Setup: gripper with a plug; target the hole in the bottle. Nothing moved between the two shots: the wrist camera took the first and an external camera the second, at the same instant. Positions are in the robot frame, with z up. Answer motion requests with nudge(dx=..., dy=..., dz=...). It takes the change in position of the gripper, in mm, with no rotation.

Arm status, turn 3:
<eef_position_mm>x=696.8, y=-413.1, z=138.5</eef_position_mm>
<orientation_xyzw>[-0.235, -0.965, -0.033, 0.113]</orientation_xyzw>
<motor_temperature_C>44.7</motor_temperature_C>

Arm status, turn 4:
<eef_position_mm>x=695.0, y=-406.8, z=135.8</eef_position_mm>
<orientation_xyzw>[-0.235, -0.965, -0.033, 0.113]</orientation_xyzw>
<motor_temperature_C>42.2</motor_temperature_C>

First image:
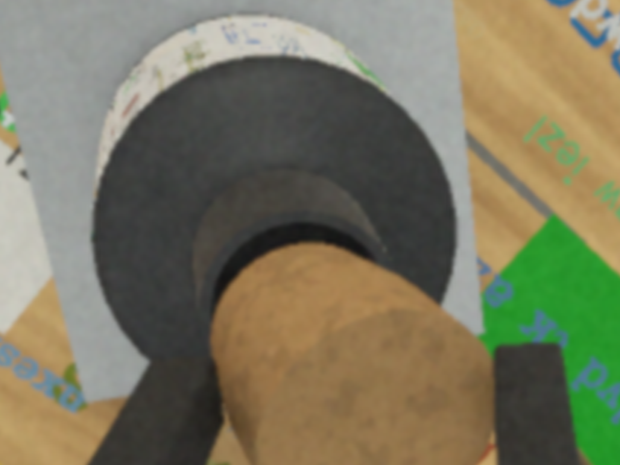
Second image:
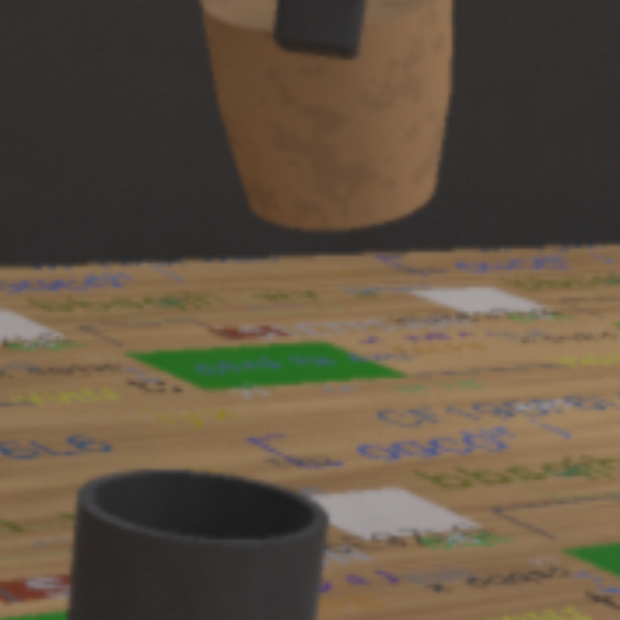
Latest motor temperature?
42.2 C
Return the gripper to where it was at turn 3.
nudge(dx=1.8, dy=-6.3, dz=2.7)
